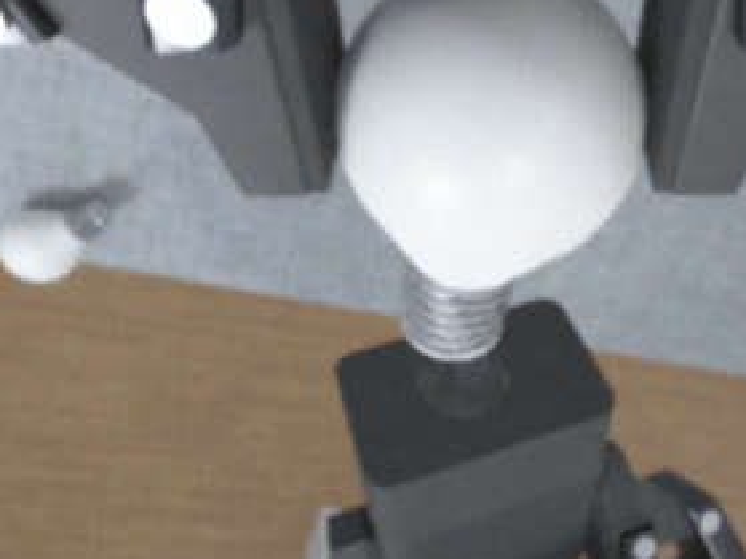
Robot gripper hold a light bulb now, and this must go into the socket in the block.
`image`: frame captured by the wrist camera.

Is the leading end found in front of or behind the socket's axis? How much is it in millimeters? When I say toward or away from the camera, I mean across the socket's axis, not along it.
8.2 mm in front

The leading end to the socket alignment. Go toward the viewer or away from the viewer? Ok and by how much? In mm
8.2 mm away

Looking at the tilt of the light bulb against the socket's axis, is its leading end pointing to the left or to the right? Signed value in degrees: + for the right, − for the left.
-9.3

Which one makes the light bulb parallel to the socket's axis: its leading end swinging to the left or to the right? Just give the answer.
Right
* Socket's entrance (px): (462,379)
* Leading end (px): (451,321)
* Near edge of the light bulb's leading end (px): (452,362)
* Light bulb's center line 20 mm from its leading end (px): (473,208)
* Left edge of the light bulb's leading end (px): (400,318)
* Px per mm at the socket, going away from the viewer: 5.0
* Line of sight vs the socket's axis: 35.8 degrees
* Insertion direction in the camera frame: [-0.03, 0.69, 0.72]
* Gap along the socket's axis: 24.6 mm
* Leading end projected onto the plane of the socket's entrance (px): (456,423)
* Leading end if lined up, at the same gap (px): (458,276)
